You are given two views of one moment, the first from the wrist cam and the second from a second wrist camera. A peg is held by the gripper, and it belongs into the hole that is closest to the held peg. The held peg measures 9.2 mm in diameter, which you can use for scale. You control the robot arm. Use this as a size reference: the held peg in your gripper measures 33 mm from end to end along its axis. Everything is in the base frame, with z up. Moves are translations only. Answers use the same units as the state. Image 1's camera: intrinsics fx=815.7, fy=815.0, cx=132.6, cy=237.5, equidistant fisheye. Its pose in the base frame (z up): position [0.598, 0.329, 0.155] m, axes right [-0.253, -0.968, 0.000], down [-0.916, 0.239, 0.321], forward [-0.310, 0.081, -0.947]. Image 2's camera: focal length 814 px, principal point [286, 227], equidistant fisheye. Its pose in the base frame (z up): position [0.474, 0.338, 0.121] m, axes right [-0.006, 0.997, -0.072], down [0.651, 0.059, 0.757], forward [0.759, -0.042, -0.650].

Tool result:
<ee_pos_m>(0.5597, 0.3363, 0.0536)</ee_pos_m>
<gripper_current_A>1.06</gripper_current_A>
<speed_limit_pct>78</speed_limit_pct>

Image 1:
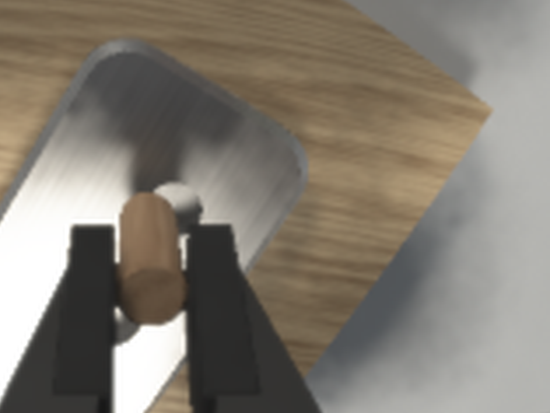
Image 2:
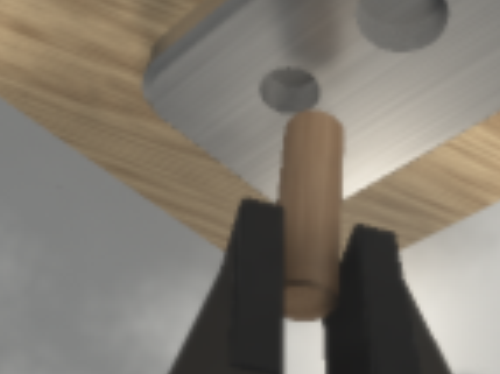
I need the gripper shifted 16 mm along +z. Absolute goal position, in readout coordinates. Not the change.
(0.5597, 0.3363, 0.0696)
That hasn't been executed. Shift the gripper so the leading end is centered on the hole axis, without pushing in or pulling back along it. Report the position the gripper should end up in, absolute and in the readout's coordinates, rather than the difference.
(0.5578, 0.3320, 0.0536)
